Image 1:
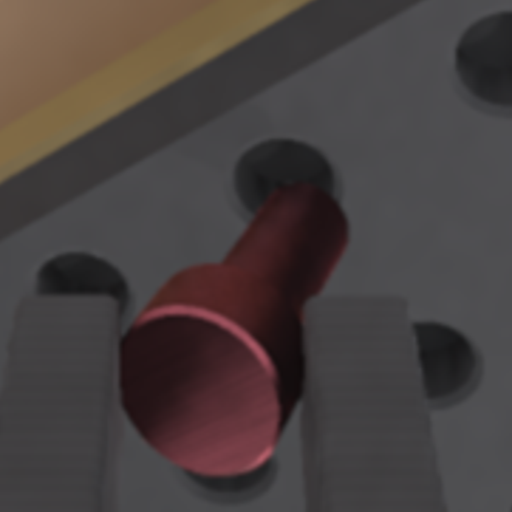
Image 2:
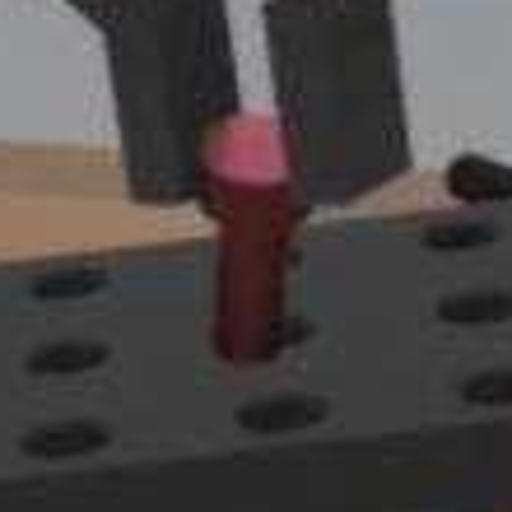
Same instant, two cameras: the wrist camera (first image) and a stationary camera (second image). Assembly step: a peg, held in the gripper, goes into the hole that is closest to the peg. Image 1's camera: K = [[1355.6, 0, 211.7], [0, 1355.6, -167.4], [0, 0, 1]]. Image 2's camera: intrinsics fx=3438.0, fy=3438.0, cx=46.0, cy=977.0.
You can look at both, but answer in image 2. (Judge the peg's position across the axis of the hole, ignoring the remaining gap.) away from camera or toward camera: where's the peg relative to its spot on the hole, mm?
toward camera, 0.8 mm
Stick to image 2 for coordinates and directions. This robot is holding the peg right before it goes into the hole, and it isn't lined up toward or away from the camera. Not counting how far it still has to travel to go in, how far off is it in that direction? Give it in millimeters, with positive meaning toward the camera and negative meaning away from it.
+0.8 mm
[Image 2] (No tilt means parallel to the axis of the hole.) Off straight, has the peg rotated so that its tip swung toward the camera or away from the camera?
Away from the camera
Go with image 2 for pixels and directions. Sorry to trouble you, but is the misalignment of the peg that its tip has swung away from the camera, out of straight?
Yes
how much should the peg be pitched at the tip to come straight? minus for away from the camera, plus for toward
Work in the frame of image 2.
+16°
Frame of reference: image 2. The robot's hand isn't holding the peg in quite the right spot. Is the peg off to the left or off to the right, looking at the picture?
It's off to the left.
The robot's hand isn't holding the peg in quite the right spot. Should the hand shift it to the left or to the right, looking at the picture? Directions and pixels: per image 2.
It should shift it to the right.
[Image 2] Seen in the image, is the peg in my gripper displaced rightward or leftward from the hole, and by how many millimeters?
Leftward, 4.5 mm
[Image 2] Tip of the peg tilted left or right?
Left
